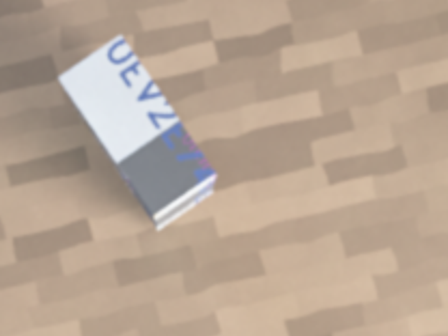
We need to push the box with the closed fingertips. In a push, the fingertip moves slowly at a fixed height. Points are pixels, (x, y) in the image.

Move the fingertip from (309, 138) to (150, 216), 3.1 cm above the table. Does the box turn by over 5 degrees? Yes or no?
Yes
